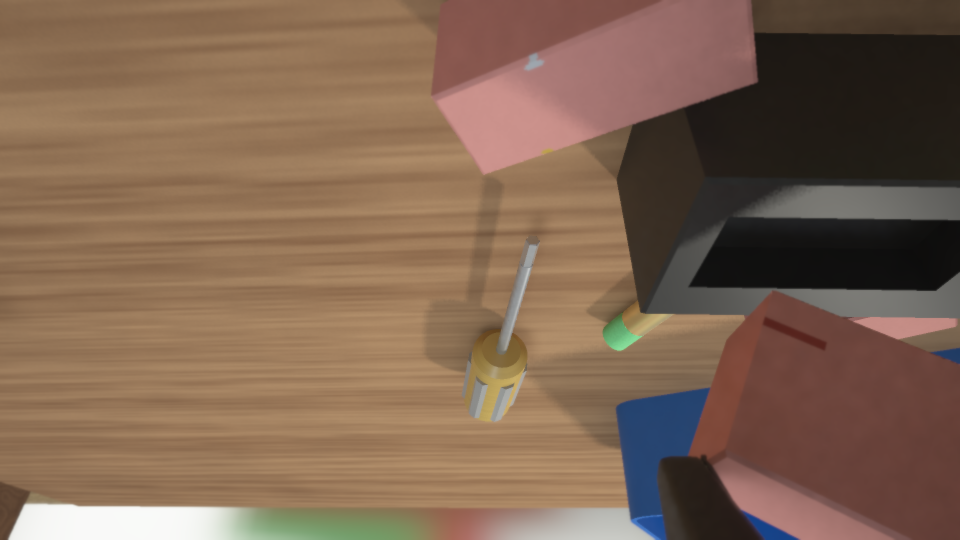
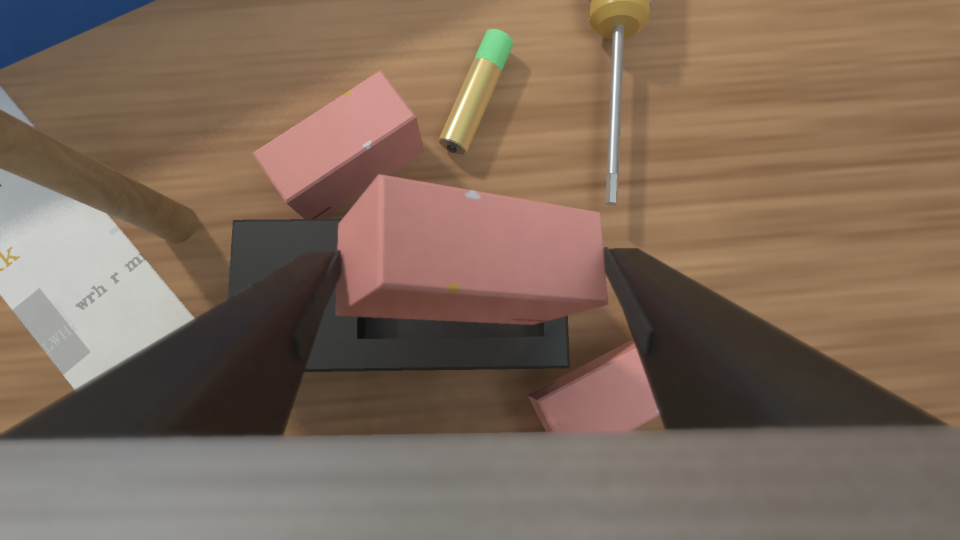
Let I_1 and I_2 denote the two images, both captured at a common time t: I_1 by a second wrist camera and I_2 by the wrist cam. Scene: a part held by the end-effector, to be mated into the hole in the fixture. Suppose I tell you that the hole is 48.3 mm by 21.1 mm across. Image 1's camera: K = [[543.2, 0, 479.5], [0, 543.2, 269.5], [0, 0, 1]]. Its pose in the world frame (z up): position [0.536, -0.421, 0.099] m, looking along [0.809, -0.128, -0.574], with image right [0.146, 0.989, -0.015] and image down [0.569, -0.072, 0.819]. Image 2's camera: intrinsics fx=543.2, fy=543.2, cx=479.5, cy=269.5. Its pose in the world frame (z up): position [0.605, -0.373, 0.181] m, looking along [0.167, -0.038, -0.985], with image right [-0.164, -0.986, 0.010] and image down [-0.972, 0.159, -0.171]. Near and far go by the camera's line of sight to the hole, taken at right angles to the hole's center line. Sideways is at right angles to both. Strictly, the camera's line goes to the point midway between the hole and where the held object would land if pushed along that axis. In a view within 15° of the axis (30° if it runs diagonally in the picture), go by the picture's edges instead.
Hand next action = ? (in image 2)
Swing the part's rear end 27° left and 5° down in the image, pivoting on its leading end. Move the part 1.2 mm right and 1.4 mm down in the image. Then guide it straight in.
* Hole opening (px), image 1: (841,257)
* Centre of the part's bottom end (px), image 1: (895,375)
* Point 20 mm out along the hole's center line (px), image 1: (887,359)
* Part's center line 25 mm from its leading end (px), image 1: (871,529)
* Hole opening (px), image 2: (450,297)
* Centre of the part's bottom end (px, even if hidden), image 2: (440,278)
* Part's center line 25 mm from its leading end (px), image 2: (496,248)
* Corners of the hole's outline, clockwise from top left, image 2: (358,258), (541,256), (544,336), (356,339)
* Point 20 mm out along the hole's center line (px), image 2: (446,286)
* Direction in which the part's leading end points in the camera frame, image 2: [-0.47, 0.23, 0.85]
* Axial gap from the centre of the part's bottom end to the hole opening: 22.1 mm
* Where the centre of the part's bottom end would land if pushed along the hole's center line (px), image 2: (445,291)
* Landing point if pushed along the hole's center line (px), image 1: (843,261)
